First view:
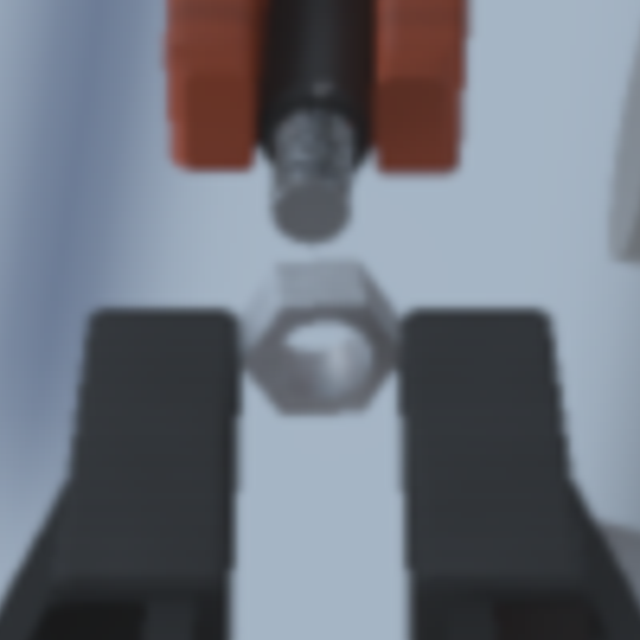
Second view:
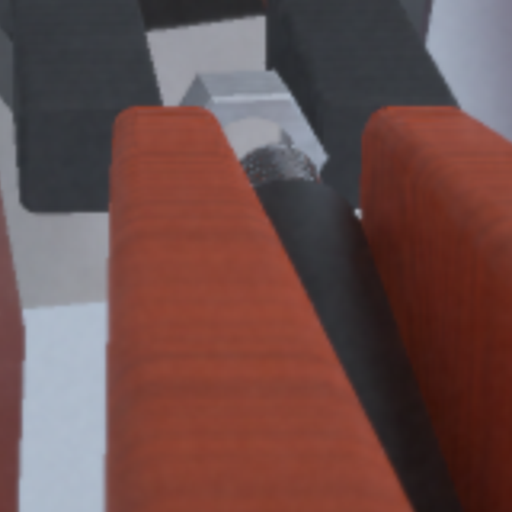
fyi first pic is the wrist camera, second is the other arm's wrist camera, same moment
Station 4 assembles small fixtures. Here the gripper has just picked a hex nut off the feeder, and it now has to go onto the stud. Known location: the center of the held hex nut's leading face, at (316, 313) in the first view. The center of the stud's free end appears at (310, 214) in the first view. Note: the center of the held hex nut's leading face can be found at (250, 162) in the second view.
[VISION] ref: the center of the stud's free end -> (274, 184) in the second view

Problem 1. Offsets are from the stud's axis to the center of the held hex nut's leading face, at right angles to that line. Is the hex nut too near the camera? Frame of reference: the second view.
No

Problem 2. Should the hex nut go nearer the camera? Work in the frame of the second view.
Yes

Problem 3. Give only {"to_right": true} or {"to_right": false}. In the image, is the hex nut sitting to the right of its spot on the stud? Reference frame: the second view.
{"to_right": false}

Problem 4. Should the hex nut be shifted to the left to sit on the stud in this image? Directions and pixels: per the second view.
No
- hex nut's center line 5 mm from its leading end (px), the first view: (323, 360)
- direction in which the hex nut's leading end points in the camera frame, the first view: [-0.09, -0.63, 0.78]
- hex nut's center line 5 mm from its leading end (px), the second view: (235, 136)
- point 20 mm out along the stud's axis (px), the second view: (245, 78)
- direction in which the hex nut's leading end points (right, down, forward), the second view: [0.12, 0.23, -0.97]
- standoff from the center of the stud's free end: 9 mm
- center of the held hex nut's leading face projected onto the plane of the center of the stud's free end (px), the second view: (263, 213)
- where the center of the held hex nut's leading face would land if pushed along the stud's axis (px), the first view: (320, 237)

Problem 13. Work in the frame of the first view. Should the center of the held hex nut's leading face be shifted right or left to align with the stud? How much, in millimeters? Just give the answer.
left, 1 mm

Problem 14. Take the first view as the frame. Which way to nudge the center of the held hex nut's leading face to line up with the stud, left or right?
left
